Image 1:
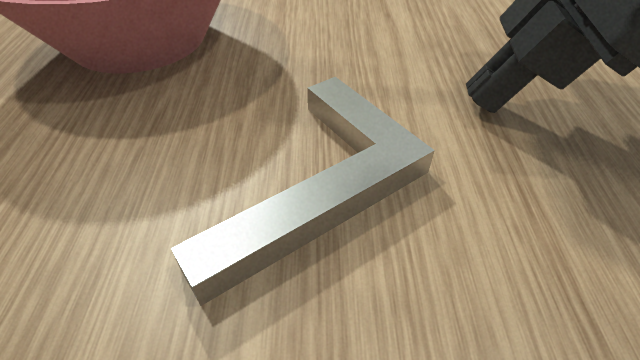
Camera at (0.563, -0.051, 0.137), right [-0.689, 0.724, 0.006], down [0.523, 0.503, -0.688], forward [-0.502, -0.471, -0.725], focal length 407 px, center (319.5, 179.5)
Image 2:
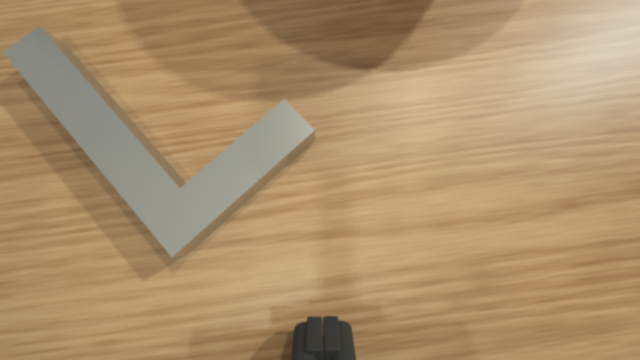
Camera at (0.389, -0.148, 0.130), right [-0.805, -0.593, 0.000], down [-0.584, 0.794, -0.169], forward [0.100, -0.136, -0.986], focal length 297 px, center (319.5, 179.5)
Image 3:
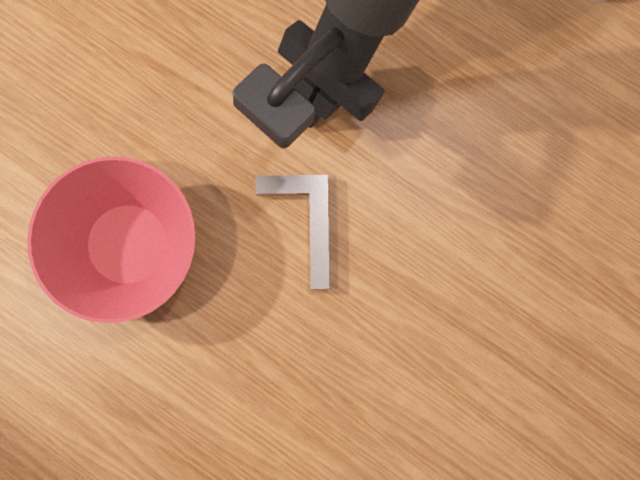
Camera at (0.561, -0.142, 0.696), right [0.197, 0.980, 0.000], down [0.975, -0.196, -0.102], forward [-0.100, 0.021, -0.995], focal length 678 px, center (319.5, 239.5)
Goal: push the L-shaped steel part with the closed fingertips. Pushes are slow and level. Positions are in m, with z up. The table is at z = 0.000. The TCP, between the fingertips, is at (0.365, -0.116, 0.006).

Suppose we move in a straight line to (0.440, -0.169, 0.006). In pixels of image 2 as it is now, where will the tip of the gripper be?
(256, 122)

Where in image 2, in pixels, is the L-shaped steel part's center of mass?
(157, 146)

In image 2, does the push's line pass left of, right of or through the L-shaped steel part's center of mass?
Right of it

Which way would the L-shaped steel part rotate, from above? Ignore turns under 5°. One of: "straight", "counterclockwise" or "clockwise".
counterclockwise

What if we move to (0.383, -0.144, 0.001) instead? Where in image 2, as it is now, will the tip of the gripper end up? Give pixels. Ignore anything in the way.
(327, 248)
